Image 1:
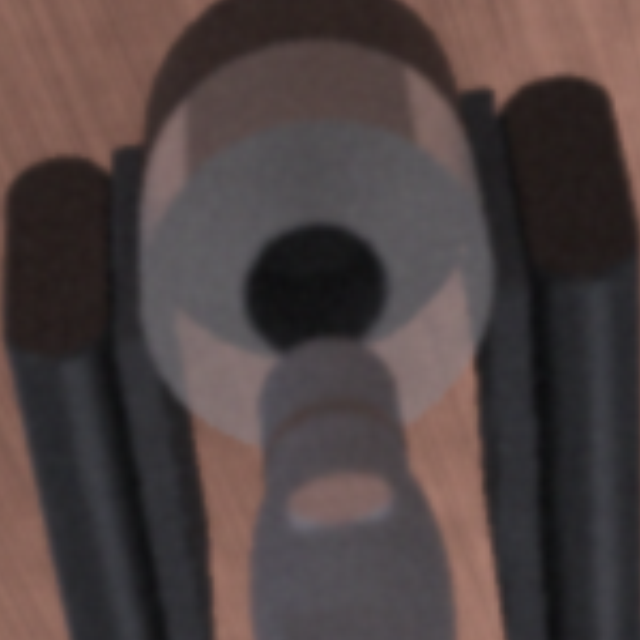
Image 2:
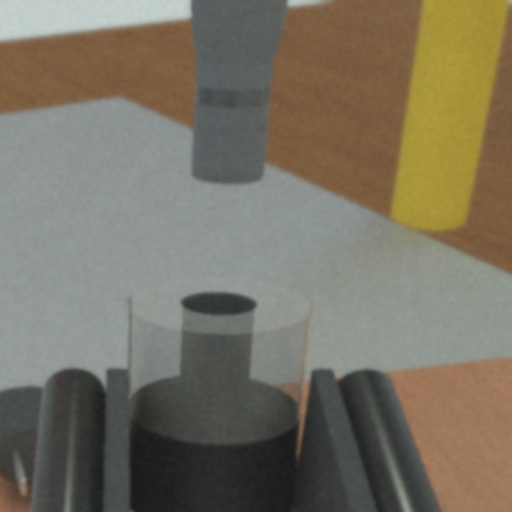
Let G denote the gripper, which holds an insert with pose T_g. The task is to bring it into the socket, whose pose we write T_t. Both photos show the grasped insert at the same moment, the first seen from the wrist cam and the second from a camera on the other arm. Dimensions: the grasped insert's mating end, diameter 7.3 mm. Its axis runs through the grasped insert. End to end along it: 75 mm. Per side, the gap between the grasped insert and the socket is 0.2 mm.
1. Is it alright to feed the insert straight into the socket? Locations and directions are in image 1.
Yes. It's lined up and straight, so guide it straight in.
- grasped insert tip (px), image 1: (328,400)
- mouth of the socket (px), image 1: (315,292)
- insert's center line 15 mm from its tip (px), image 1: (344,539)
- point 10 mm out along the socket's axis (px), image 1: (322,371)
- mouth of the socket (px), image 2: (218,303)
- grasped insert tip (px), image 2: (227,177)
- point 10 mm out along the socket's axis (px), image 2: (223,210)
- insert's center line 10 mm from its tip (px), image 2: (234,72)
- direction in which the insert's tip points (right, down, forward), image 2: [0.00, 0.90, 0.44]
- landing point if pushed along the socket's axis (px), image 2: (220,303)
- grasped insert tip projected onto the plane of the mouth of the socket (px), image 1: (318,293)
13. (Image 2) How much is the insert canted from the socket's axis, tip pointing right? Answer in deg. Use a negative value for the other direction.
-1
